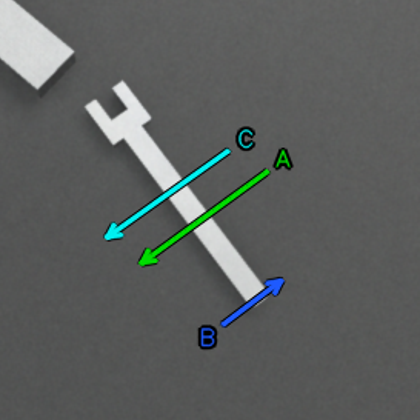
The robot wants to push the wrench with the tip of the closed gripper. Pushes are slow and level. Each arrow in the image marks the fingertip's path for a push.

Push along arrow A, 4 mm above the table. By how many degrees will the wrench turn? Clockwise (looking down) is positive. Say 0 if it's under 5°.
39
